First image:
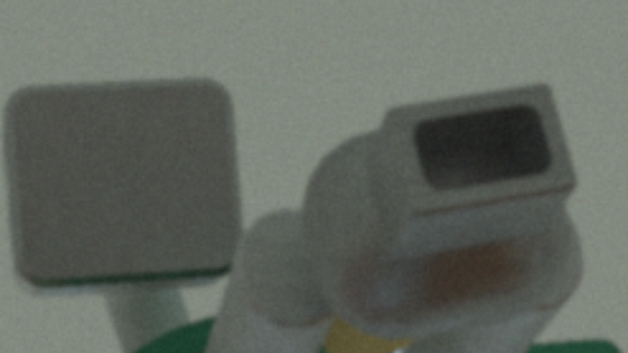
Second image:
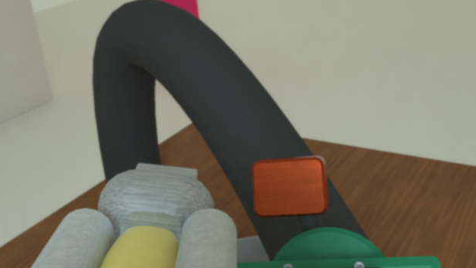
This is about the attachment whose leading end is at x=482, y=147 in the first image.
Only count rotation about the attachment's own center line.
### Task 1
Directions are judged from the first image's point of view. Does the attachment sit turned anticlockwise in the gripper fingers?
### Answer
yes

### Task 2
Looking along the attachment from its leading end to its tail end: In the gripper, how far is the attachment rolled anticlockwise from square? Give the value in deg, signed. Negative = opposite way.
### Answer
6

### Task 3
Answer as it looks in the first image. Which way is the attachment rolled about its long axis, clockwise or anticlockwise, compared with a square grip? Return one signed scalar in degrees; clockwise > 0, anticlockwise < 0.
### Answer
-6

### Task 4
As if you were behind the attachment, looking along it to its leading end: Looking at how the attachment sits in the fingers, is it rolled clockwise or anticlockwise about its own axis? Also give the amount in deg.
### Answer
clockwise, 6°
